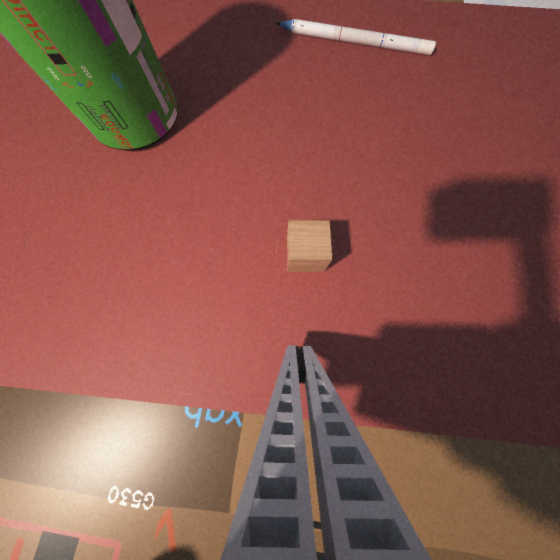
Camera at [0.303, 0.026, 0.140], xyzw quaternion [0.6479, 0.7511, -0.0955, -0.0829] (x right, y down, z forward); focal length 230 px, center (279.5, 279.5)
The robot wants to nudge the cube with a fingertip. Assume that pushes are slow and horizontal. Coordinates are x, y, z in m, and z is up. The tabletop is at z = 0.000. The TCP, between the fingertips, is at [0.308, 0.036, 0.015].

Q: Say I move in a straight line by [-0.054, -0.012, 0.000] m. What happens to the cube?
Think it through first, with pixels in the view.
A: The push goes from [298, 352] to [289, 253].
In the view, it goes mostly up.
The center of mass is at [307, 247].
The push's line passes left of the center of mass.
Pushing up, left of the center of mass, turns it clockwise.
Answer: It slides, and turns clockwise by about 20° (seen from above).
